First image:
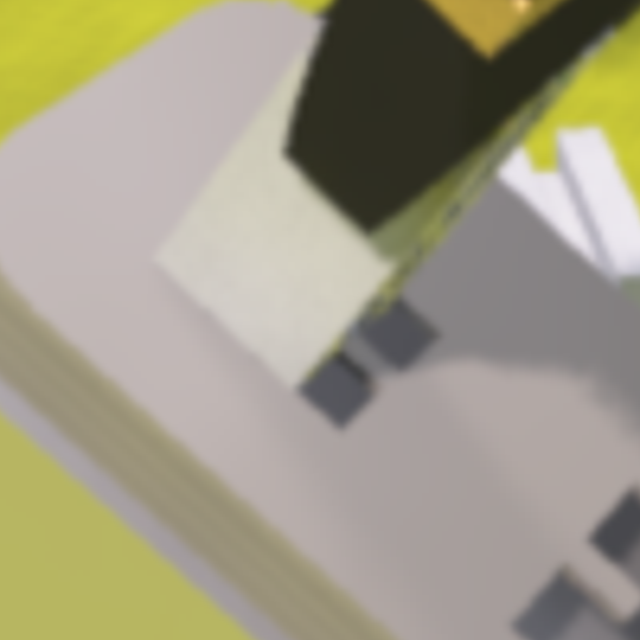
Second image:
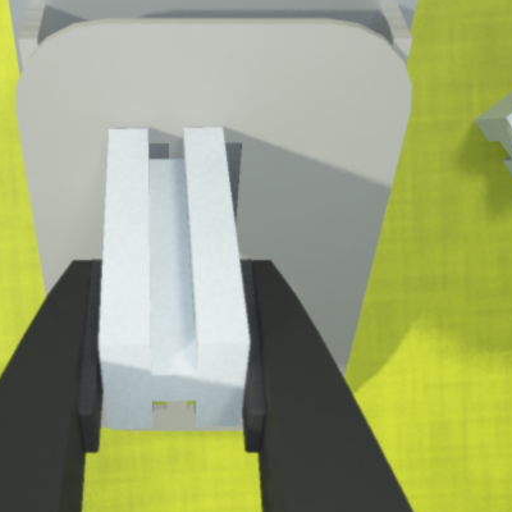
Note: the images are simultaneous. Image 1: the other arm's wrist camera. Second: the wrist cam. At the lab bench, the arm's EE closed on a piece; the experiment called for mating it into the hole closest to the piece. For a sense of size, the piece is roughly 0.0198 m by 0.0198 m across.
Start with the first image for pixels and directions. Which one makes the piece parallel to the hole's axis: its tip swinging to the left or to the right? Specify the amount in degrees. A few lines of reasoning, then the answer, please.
Tip at (272, 285)
10 mm back along its center line: (315, 230)
If it were straight, that would be at (313, 230)
The difference has a component of 1.6 px to the right
At about 9.71 px/mm, that's 1.6 / 9.71 = 0.2 mm
Its tail end leans asin(0.2 / 10) = 1° that way, so its tip points to the left
Final answer: 1 deg right
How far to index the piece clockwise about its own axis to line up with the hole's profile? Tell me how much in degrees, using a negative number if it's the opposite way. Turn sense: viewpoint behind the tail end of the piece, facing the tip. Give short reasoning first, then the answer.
Across its tip, its midline runs from (204, 221) to (340, 348)
Matched to the hole, that would run from (204, 221) to (340, 348)
So it's rolled about 0°
Final answer: 0
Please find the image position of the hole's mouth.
(316, 310)
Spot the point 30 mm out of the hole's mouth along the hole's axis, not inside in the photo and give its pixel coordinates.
(446, 141)
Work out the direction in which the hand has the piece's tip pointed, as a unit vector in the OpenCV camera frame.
[-0.60, 0.49, 0.64]
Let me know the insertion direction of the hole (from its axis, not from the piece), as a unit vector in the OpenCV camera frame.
[-0.58, 0.48, 0.66]
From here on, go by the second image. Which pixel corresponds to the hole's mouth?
(178, 192)
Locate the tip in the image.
(166, 172)
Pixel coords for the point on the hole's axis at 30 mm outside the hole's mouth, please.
(179, 311)
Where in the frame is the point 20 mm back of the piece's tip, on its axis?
(169, 248)
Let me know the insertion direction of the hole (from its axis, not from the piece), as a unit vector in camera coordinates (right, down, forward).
[0.00, -0.70, 0.72]
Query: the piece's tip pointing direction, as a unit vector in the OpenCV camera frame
[-0.03, -0.70, 0.71]
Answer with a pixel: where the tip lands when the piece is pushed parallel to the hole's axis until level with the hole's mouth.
(166, 170)
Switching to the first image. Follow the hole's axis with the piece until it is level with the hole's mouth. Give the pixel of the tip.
(270, 288)
